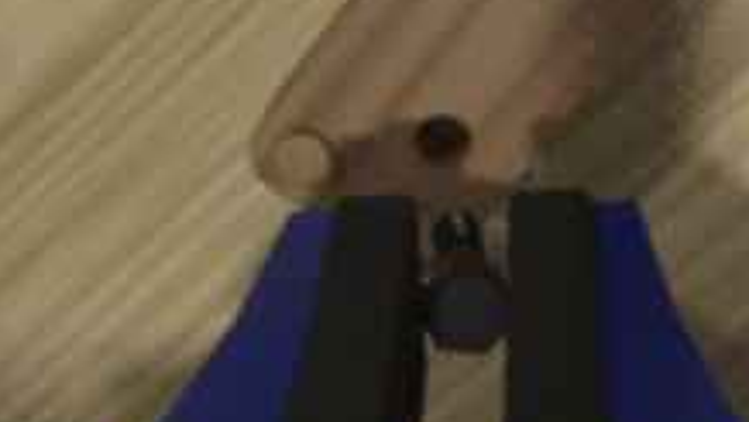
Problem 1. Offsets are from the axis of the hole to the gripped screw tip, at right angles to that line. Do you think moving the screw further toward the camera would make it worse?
No

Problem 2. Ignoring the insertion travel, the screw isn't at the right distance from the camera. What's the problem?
It's too far from the camera.

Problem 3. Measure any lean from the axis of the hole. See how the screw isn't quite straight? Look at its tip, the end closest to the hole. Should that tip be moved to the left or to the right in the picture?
Right

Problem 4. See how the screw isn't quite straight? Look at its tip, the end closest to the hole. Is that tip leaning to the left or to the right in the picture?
Left

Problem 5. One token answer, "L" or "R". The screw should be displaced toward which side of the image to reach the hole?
L
